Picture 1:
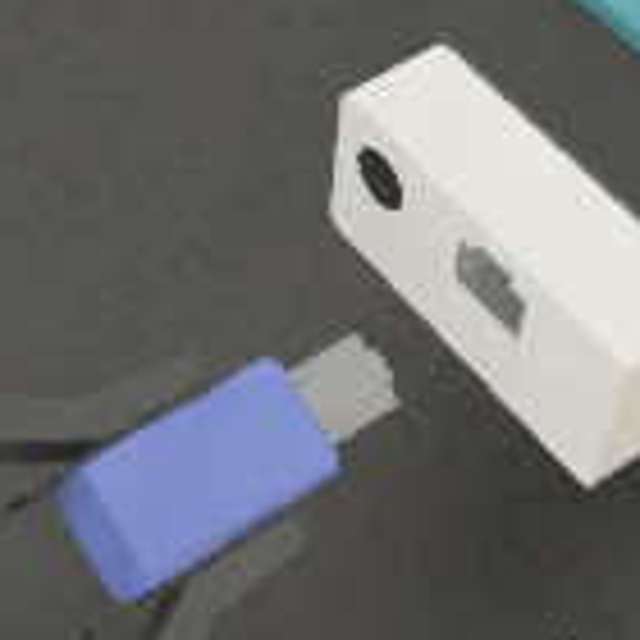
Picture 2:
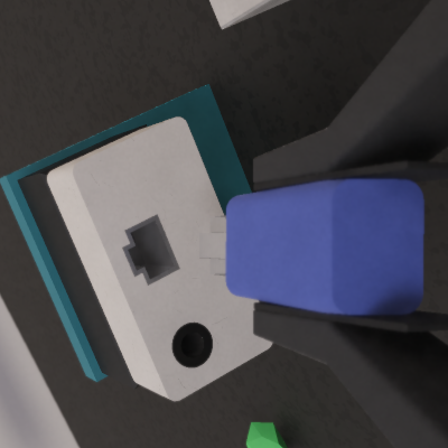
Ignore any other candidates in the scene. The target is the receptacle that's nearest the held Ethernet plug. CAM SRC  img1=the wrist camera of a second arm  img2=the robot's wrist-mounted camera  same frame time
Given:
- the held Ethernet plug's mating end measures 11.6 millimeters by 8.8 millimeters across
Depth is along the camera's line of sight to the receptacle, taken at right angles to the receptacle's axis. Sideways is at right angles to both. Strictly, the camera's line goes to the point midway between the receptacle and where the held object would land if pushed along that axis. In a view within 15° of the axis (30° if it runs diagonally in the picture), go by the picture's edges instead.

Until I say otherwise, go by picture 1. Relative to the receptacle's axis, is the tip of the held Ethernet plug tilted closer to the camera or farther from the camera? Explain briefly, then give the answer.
If it were straight, the held Ethernet plug would be seen about 67° from end-on
It's seen about 56° from end-on
Its back end leans 67 - 56 = 11° closer to the camera, so its tip points farther from the camera
=> Farther
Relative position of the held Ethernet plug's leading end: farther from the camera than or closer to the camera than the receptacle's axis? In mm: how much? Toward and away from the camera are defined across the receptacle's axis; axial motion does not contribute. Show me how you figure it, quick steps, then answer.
Picture 1: tip at x=367, y=374, receptacle at x=489, y=288
Picture 2: tip at x=225, y=245, receptacle at x=152, y=249
Let g be the gap along the axis, d the offset away from picture 1's camera, and s the offset downward in picture 1
s ≈ 1.4 mm
In picture 1 it looks 21.0 mm out along the axis: 0.89 g + 0.46 d = 21.0
In picture 2 it looks 14.4 mm out along the axis: 0.46 g + 0.89 d - 0.02 s = 14.4
Solving: g = 20.8 mm, d = 5.5 mm
=> 5.5 mm farther
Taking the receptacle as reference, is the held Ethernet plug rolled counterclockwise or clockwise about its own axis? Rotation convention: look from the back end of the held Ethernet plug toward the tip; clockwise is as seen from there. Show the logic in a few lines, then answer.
Across its tip, its midline runs from x=345, y=339 to x=389, y=409
Matched to the receptacle, that would run from x=339, y=347 to x=395, y=400
So it's rolled about 25° clockwise
=> Clockwise
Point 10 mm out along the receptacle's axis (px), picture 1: x=435, y=321
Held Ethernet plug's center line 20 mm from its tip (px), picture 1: x=263, y=437
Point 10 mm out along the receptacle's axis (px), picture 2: x=174, y=250
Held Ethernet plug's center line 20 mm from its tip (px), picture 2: x=272, y=246
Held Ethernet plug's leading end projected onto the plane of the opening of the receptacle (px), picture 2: x=174, y=244
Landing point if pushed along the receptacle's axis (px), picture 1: x=479, y=306
